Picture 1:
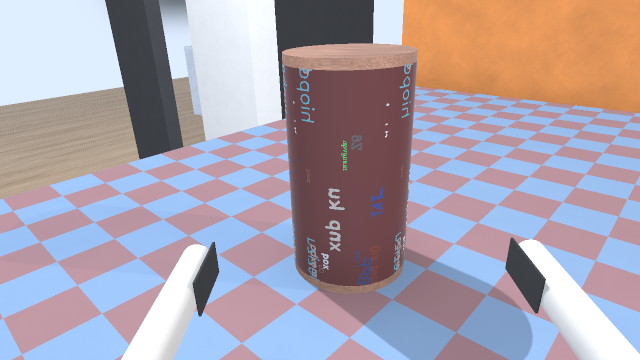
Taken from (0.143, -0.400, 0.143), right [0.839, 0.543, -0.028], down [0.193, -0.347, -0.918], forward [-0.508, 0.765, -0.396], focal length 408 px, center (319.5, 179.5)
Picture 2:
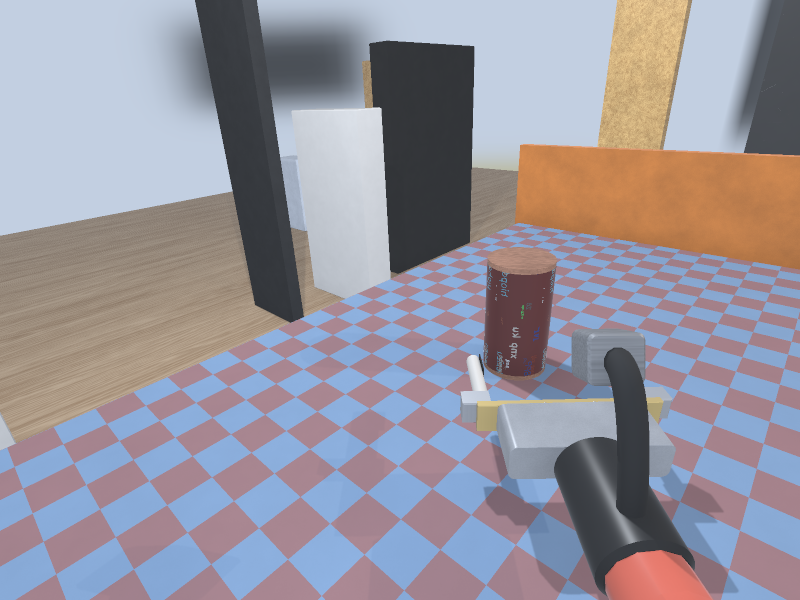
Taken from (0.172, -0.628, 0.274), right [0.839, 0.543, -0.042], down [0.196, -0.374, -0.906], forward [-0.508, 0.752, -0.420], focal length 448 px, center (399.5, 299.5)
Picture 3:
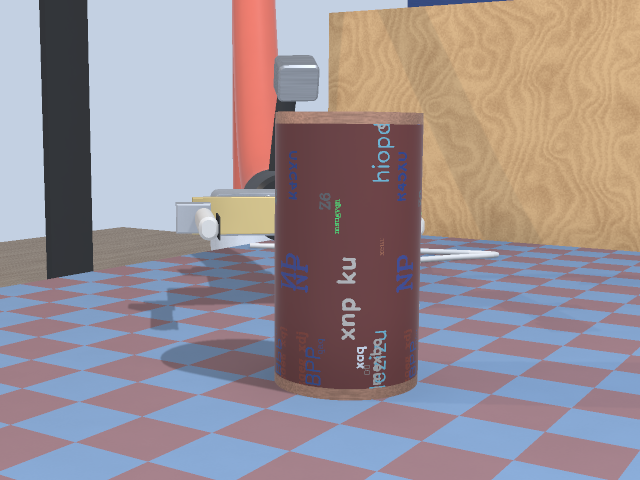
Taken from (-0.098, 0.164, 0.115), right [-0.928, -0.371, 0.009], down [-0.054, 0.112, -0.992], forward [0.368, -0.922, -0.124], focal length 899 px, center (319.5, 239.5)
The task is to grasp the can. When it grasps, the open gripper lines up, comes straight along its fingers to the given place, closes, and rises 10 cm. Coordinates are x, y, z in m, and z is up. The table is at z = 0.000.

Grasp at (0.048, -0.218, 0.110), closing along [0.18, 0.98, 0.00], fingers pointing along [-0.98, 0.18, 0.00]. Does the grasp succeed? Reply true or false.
true
